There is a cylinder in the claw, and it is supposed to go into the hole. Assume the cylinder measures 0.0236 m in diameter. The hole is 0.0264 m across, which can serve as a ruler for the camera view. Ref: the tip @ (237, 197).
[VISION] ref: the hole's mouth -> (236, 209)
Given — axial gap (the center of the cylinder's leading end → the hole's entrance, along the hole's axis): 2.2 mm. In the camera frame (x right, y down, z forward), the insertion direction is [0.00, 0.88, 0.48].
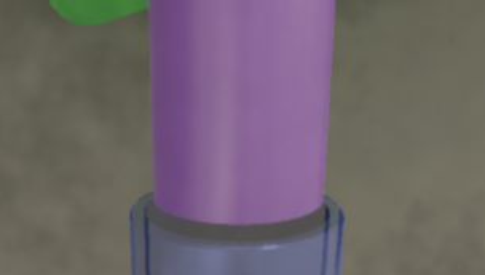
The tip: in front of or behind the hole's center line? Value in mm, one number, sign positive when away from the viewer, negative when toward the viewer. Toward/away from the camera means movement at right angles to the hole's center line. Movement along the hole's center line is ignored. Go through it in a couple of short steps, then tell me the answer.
Tip at (237, 197), hole at (236, 209)
Gap along the axis ≈ 2.2 mm
Pushed straight in, it lands at (237, 212)
Its miss has a component of 3.1 px toward the viewer
Scale that way ≈ 2.26 px/mm
Offset = 3.1 / 2.26 = 1.4 mm
Answer: -1.4

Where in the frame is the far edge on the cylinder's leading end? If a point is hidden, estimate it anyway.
(238, 174)

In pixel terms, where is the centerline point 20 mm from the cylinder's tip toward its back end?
(240, 46)

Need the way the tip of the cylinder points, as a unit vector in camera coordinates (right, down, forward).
[0.01, 0.88, 0.47]

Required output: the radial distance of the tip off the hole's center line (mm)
1.4 mm
